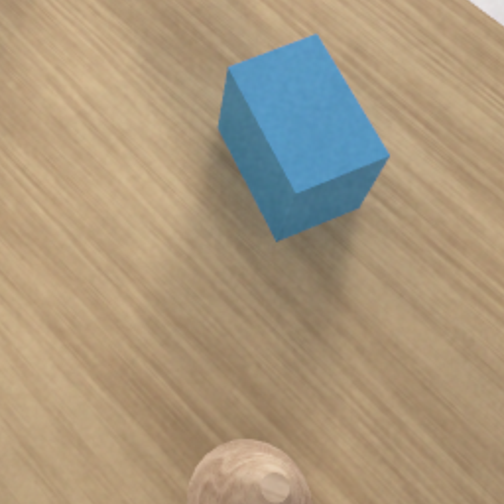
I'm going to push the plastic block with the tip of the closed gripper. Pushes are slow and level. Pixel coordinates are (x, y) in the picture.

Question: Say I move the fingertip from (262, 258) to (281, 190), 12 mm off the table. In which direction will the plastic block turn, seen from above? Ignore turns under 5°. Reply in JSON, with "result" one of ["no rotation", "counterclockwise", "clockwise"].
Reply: {"result": "counterclockwise"}
